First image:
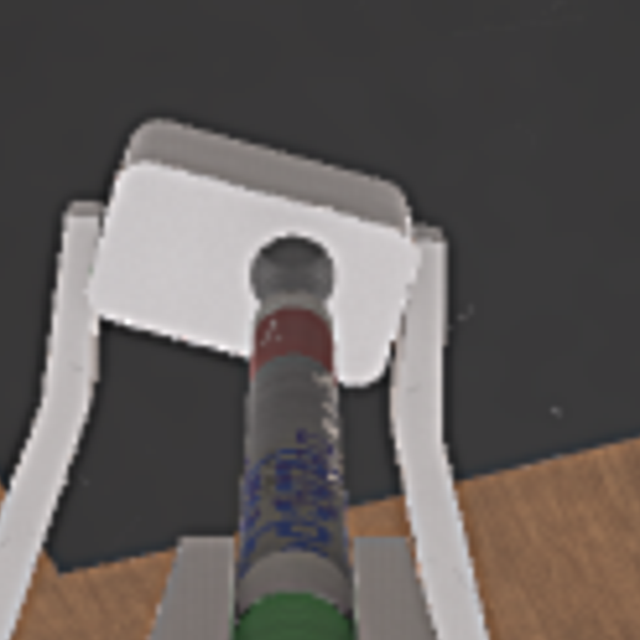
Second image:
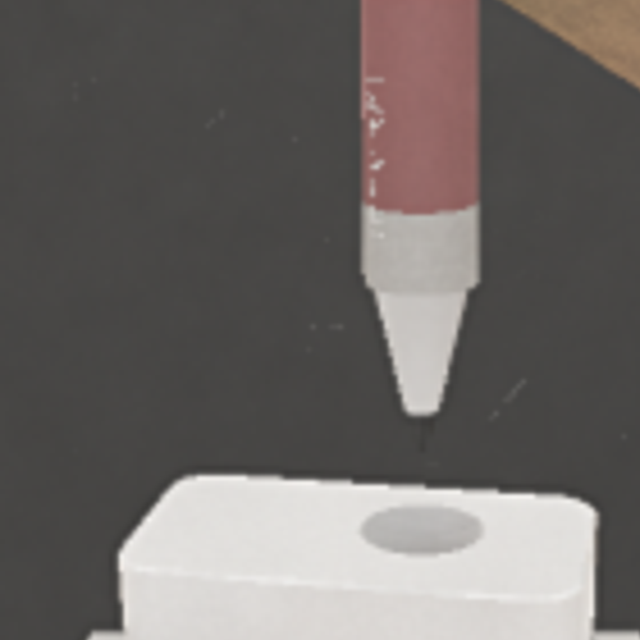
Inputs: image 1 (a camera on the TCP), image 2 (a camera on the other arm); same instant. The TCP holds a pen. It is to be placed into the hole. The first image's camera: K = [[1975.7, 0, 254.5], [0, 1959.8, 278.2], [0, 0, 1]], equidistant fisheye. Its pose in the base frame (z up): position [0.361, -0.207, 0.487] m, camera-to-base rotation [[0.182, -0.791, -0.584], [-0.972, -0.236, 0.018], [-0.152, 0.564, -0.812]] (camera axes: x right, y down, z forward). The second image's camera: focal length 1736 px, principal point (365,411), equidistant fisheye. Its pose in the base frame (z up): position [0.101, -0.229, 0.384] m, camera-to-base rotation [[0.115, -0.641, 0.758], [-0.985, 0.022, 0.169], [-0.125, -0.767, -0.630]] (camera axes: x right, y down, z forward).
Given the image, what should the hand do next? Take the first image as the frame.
It's lined up and straight, so push it straight in.

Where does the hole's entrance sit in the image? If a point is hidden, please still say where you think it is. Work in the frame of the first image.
(292,276)

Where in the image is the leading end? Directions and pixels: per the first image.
(292,292)

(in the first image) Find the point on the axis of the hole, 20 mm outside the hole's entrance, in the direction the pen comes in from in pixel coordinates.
(292,321)

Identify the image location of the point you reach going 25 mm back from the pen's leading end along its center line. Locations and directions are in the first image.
(293,353)

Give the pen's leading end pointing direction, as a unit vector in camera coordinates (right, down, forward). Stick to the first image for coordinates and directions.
[0.02, -0.27, 0.96]

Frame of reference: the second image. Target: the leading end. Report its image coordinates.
(421,449)

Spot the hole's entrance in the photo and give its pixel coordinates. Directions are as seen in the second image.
(422,529)

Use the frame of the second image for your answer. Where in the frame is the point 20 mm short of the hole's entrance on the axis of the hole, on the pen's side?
(421,314)

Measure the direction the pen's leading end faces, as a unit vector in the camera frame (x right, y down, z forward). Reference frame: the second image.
[0.01, 0.94, 0.34]

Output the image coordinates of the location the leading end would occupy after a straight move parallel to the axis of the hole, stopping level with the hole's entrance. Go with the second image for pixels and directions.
(422,529)

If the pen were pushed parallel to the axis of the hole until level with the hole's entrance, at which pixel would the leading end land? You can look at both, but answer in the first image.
(292,276)
